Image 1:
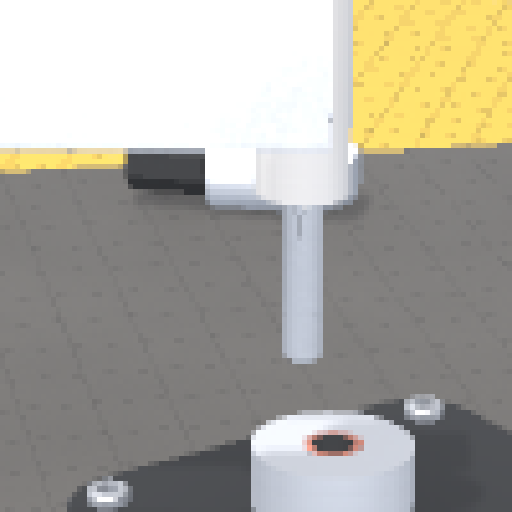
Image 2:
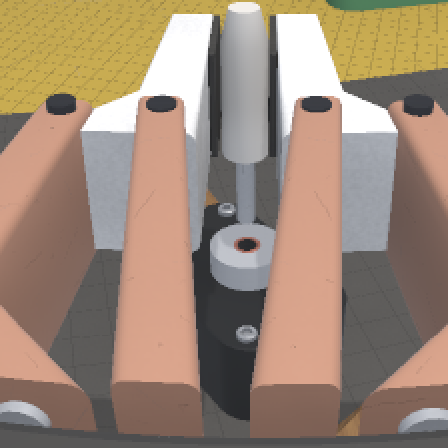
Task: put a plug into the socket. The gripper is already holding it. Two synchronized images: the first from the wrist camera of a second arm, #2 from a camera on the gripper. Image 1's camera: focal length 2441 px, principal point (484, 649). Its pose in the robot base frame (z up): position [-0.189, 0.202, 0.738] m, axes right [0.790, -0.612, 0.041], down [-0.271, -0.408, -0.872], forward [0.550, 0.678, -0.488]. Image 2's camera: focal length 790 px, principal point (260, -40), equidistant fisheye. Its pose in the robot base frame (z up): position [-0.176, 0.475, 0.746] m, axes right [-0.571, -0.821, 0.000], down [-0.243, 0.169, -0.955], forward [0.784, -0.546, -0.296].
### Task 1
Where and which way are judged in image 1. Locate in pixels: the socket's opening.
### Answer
(333, 443)
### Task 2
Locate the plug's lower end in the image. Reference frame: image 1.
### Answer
(302, 358)
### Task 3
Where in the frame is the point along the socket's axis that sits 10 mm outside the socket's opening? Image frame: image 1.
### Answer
(334, 355)
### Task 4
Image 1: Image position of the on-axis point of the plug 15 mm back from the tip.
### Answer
(302, 219)
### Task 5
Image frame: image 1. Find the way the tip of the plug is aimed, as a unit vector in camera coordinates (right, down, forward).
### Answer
[-0.04, 0.87, 0.49]
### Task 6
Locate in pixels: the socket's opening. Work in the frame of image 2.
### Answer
(247, 244)
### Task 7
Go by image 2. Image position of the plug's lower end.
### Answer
(246, 220)
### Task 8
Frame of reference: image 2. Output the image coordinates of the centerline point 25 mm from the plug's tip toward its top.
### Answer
(245, 123)
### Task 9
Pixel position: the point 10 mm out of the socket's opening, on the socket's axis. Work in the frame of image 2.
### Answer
(246, 210)
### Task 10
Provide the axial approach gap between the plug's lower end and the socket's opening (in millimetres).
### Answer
9
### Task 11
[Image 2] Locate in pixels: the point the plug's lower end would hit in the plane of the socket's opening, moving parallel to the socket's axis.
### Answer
(246, 253)
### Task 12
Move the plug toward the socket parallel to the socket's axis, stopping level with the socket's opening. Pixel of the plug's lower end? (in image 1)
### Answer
(301, 443)
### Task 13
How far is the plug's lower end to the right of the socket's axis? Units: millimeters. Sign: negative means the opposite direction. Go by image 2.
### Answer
0
